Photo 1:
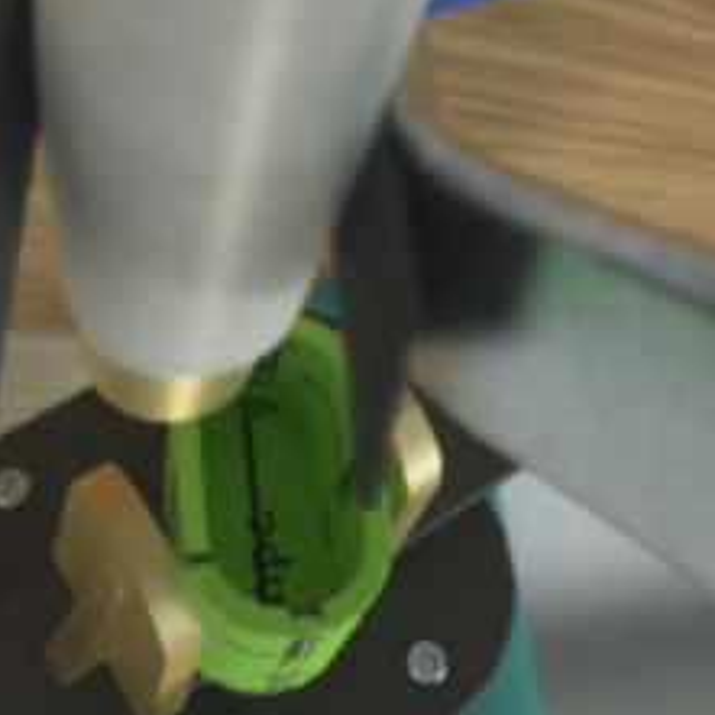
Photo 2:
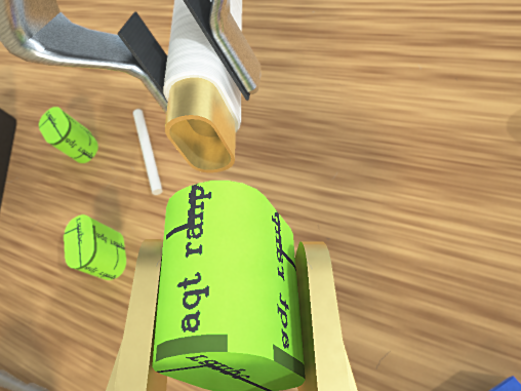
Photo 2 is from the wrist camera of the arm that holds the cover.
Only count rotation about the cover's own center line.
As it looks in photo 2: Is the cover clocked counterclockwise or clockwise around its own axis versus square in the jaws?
counterclockwise
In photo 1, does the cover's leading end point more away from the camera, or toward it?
toward
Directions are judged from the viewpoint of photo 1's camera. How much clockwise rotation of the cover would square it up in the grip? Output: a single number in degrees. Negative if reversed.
-27
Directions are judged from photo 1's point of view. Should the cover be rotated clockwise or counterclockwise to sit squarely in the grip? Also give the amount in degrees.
counterclockwise, 27°
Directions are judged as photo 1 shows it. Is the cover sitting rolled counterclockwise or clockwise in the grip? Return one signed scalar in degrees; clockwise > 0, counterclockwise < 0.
27
